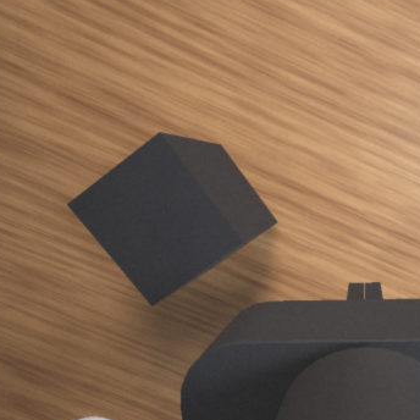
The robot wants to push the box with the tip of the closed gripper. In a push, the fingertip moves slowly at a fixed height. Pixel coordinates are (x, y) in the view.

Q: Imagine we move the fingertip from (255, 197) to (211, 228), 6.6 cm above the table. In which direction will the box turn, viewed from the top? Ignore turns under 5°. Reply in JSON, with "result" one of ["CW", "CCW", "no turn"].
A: {"result": "CW"}
